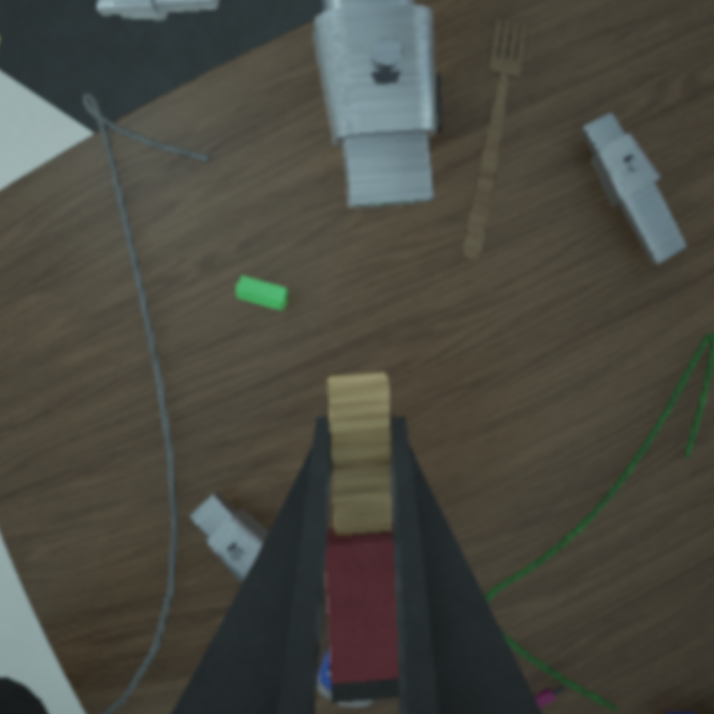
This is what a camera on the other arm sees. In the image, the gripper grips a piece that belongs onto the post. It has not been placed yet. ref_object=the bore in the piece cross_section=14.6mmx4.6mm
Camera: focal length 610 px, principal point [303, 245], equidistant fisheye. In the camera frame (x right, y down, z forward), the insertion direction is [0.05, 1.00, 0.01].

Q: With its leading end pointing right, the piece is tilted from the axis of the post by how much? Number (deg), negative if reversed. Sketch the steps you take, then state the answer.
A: Leading end at [390, 204]
50 mm back along its center line: [370, 17]
If it were straight, that would be at [376, 15]
The difference has a component of 6.7 px left
At about 3.8 px/mm, that's 6.7 / 3.8 = 1.8 mm
Its back end leans asin(1.8 / 50) = 2° that way, so its leading end points right
So: 2
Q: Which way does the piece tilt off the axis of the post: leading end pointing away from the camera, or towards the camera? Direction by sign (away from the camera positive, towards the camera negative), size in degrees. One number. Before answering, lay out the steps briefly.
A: Leading end at [390, 204]
50 mm back along its center line: [370, 17]
If it were straight, that would be at [376, 15]
The difference has a component of 1.2 px away from the camera
At about 1.3 px/mm, that's 1.2 / 1.3 = 0.9 mm
Its back end leans asin(0.9 / 50) = 1° that way, so its leading end points towards the camera
So: -1
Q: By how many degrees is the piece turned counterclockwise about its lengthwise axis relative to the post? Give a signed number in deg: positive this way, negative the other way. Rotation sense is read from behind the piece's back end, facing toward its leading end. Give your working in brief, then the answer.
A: Across its leading end, its midline runs from [349, 207] to [429, 201]
Matched to the post, that would run from [349, 207] to [429, 201]
So it's rolled about 0°
So: 0
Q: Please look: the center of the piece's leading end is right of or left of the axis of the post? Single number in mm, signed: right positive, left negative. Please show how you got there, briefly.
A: Leading end at [390, 204], post at [357, 375]
Gap along the axis ≈ 38.9 mm
Pushed straight on, it lands at [396, 357]
Its miss has a component of 39.3 px right
Scale that way ≈ 4.15 px/mm
Offset = 39.3 / 4.15 = 9.5 mm
So: 9.5
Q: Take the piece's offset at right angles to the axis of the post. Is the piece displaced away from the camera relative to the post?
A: Yes
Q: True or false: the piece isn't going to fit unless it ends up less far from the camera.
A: True
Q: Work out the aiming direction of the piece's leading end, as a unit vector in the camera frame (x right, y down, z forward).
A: [0.08, 1.00, -0.01]
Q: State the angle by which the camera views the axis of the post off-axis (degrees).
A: 77
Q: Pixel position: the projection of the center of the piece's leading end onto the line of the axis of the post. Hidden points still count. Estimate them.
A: [349, 202]
